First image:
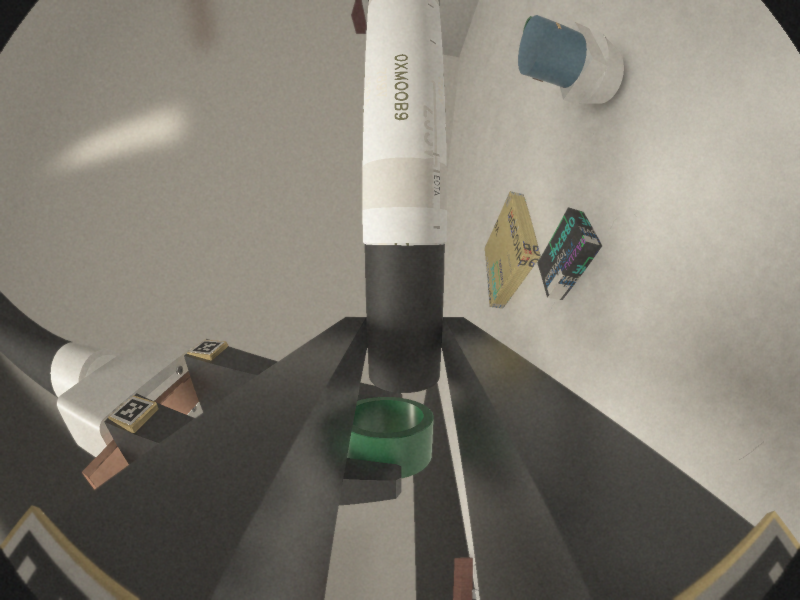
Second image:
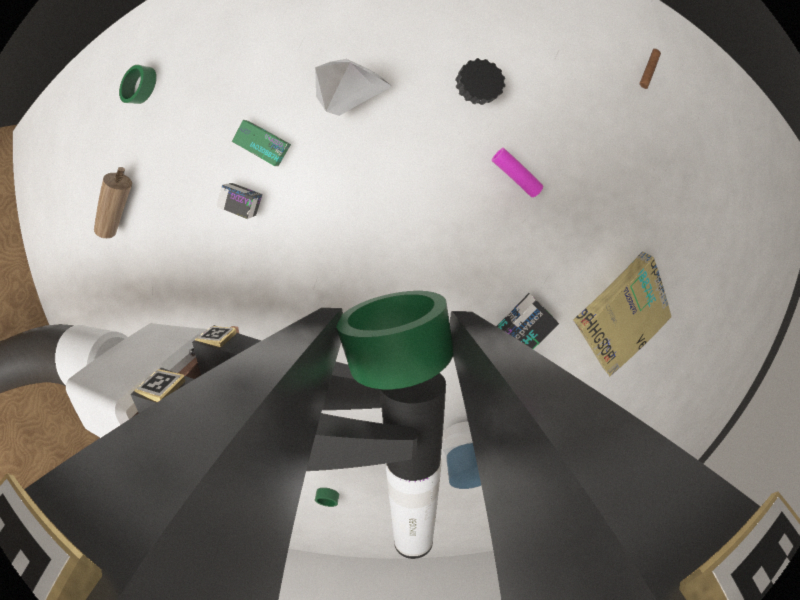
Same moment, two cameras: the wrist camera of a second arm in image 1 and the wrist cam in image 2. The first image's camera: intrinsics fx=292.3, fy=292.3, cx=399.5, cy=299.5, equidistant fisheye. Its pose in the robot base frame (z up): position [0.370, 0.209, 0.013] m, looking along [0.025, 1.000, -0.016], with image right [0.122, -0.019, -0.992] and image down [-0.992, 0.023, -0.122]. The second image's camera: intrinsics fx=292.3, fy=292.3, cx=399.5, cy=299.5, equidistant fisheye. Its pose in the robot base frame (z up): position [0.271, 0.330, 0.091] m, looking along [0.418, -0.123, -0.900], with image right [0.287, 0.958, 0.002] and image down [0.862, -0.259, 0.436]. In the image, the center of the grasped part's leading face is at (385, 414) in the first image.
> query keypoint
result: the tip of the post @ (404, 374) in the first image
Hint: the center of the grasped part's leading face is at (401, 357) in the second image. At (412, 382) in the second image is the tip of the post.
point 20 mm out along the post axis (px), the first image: (404, 418)
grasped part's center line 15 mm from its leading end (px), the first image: (386, 447)
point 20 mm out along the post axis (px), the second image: (412, 336)
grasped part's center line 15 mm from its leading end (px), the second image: (392, 318)
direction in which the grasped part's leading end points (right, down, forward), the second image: [0.20, 0.93, 0.32]
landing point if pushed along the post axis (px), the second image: (402, 393)
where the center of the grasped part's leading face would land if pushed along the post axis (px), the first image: (384, 379)

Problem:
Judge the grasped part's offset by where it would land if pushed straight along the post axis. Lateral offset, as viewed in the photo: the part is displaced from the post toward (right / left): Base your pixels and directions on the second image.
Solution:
Left

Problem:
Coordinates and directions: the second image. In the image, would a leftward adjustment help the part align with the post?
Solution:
No

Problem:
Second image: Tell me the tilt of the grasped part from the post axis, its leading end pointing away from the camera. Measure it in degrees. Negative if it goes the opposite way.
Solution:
0

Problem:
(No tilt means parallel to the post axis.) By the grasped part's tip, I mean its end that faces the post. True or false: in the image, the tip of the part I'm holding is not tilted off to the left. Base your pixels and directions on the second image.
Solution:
True

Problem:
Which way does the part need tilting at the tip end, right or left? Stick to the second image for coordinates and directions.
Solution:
Left

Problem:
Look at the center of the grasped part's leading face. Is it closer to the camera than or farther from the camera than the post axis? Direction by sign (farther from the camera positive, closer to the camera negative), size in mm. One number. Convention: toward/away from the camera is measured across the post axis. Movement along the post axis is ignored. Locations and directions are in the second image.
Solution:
-6.9

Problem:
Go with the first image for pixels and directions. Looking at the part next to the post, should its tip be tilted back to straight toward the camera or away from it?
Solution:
Its tip should be tilted back toward the camera.

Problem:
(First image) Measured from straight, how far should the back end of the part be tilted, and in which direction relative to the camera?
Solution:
10°, away from the camera
